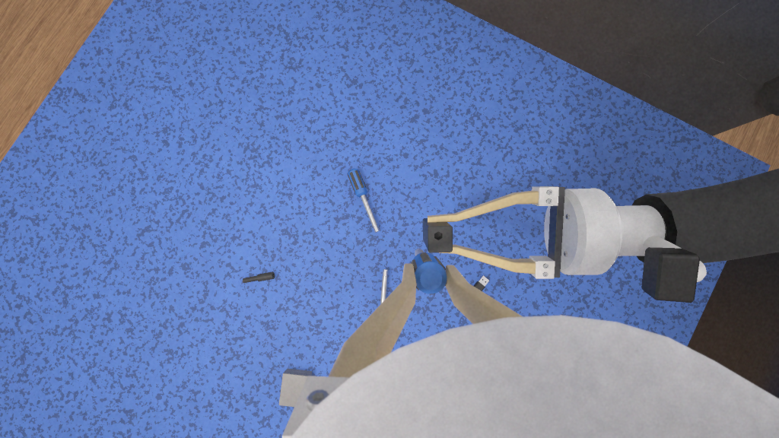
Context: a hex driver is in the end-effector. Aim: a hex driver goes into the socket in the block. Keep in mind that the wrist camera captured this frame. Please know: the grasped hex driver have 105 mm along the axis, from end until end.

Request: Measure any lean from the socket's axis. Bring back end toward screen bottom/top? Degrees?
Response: Toward screen bottom, 7°
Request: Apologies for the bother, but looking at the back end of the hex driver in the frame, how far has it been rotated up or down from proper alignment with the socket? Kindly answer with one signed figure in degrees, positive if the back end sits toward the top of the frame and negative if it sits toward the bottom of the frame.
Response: +7°
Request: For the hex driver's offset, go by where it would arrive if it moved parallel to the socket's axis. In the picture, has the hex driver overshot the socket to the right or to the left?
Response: It has overshot to the left.
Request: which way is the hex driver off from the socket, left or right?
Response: left
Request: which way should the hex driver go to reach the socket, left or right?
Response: right
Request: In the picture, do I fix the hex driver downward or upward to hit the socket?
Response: Fix it upward in the picture.
